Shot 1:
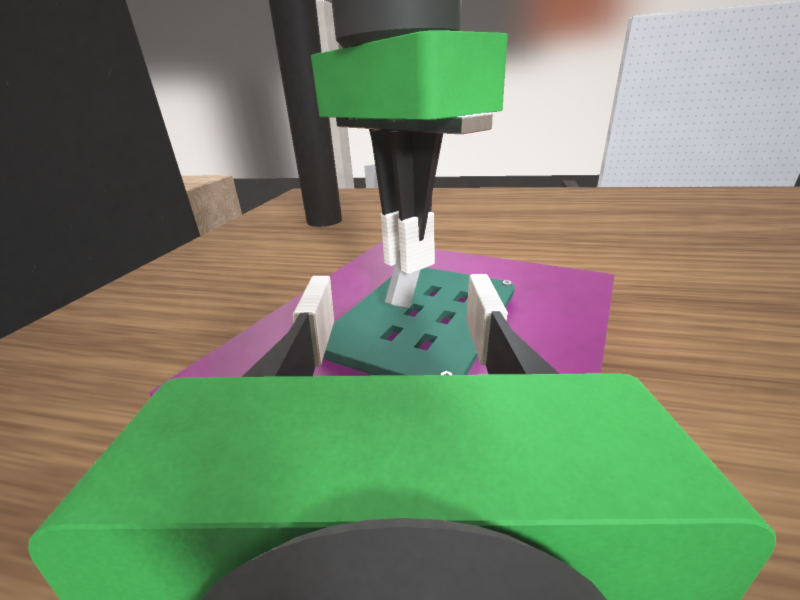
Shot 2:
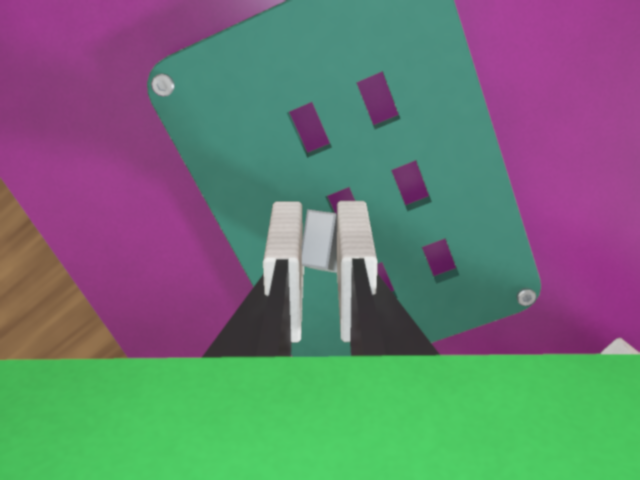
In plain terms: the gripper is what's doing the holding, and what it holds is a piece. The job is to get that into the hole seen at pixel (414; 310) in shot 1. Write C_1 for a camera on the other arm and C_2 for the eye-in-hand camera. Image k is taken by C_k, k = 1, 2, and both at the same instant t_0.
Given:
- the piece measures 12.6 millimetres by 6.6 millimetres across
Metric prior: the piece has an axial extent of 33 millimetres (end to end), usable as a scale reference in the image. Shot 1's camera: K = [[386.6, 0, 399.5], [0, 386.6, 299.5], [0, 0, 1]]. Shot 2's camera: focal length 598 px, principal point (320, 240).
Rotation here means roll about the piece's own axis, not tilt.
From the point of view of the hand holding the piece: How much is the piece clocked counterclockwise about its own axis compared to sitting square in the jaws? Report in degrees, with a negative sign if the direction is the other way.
-9.5

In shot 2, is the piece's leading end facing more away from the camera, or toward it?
Away

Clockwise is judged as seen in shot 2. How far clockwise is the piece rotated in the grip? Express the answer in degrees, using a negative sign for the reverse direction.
9.5

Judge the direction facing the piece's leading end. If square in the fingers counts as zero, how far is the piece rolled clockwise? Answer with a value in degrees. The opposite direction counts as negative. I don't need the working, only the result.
-9.5

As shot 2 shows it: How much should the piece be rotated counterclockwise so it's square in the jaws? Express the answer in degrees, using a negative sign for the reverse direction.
9.5
